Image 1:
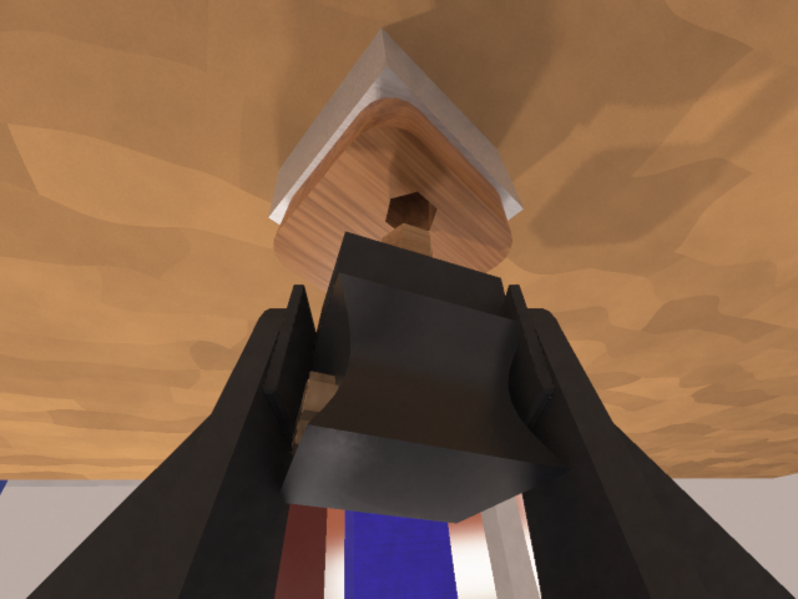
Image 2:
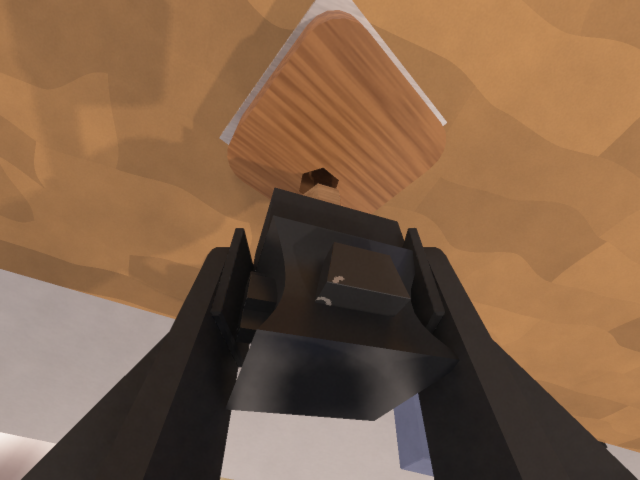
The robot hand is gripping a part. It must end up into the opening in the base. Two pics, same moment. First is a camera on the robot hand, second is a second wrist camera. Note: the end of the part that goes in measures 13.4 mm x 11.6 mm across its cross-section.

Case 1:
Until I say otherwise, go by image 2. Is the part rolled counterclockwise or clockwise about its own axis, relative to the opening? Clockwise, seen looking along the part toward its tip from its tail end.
counterclockwise
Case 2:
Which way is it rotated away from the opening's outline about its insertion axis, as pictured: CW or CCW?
CCW
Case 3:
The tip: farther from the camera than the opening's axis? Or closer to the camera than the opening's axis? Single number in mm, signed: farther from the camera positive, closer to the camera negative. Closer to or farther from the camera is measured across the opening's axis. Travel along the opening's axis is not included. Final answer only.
-1.4
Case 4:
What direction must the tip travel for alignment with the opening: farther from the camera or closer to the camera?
farther
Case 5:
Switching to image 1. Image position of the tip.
(407, 244)
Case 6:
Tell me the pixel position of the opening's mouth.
(410, 215)
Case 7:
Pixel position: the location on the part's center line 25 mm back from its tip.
(406, 322)
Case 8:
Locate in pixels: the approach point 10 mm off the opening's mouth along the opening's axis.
(410, 238)
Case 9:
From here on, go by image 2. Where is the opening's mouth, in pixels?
(318, 185)
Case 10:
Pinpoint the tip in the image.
(321, 200)
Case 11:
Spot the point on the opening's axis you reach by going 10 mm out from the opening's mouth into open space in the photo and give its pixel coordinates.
(319, 203)
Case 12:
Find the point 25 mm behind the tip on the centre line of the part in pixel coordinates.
(324, 258)
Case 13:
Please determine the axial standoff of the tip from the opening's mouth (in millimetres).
10.6
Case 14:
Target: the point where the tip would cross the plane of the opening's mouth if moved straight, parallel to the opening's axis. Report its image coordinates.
(320, 182)
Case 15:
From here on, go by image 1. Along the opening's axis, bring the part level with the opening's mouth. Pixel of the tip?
(408, 219)
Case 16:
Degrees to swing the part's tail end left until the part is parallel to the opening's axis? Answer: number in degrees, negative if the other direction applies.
0
